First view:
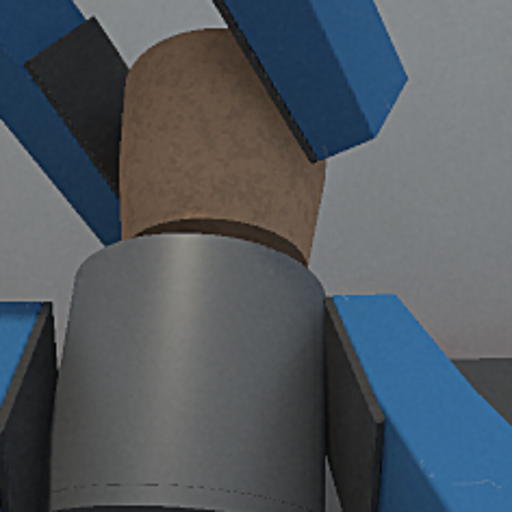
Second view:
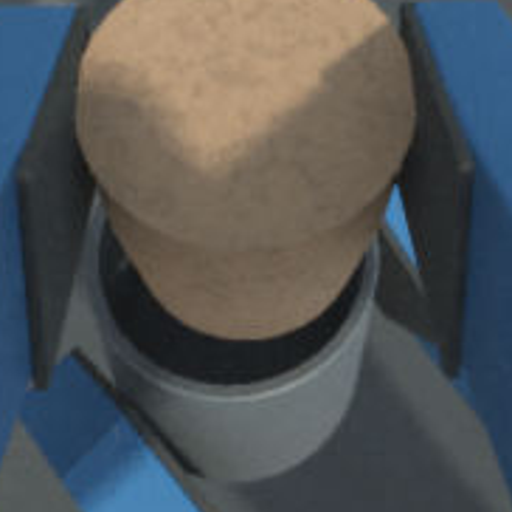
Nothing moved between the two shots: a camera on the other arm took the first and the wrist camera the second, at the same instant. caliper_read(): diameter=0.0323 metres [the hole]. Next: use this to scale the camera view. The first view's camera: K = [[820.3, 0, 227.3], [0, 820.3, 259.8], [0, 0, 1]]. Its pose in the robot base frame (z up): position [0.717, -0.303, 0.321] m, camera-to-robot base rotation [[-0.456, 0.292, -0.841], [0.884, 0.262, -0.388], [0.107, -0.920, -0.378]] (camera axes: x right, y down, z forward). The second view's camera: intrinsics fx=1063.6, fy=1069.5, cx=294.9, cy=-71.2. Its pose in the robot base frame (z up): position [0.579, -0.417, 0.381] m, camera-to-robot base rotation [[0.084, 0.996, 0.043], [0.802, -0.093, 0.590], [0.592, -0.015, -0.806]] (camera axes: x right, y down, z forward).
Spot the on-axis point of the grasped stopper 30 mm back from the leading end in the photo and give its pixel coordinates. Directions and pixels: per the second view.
(246,87)
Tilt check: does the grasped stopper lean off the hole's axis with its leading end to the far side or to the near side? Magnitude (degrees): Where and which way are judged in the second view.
0 degrees
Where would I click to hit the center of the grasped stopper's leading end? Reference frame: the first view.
(214,266)
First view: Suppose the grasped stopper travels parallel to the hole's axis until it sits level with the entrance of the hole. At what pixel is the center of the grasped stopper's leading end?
(212,293)
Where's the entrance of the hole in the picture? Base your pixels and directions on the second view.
(232,247)
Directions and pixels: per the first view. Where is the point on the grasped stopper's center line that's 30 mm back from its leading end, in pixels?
(227,102)
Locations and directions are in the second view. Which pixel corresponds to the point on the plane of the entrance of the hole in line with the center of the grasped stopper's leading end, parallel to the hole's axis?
(247,242)
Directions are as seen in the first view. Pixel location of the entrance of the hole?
(200,294)
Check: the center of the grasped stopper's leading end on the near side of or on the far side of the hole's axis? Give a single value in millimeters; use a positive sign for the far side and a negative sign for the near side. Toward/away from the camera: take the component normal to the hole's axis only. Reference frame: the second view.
0.5
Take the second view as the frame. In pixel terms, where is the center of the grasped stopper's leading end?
(247,226)
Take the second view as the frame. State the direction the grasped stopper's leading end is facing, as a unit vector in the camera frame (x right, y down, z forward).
[-0.03, 0.66, 0.75]
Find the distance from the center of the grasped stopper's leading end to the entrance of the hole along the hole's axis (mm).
4.3 mm
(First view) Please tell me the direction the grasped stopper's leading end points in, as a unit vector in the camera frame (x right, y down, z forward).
[-0.06, 0.88, -0.47]
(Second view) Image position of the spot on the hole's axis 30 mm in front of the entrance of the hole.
(227,116)
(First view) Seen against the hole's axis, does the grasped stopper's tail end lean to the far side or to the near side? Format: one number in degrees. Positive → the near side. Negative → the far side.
0
